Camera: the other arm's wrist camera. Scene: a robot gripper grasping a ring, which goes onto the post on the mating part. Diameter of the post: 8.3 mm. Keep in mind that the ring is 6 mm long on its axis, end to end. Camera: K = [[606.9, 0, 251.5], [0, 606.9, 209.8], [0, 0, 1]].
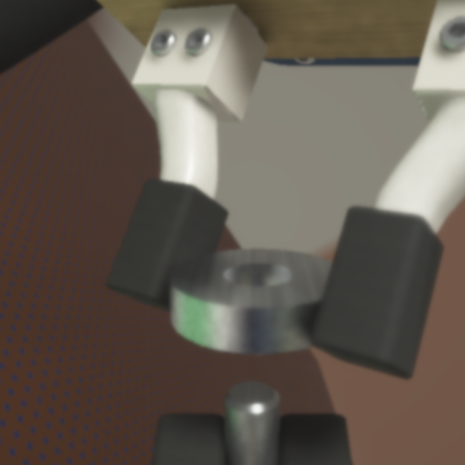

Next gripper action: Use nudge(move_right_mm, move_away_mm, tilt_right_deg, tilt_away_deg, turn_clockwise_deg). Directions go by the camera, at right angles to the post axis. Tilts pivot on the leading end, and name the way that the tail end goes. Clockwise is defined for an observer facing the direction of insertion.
nudge(-1.0, -1.5, 0, 0, 0)
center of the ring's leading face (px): (258, 315)
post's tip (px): (251, 392)
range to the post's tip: 9.5 cm
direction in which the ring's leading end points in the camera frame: [0.00, 0.97, 0.23]
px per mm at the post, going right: 6.7
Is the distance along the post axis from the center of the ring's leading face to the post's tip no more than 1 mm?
no
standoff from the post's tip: 12 mm
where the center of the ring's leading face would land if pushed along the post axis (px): (258, 387)
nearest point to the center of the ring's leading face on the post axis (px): (251, 319)
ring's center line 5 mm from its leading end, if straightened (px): (258, 283)
